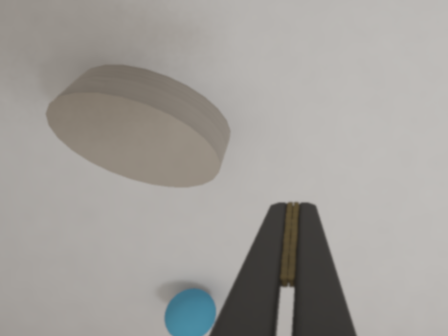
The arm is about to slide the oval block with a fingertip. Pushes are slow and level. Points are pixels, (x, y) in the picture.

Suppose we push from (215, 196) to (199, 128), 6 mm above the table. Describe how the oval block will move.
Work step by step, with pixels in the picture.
In the picture, it goes mostly up.
The center of mass is at (148, 128). Projected to the push's height, it's at (154, 119).
The push's line passes right of the center of mass.
Pushing up, right of the center of mass, turns it counterclockwise.
Answer: It slides, and turns counterclockwise by about 20° (seen from above).
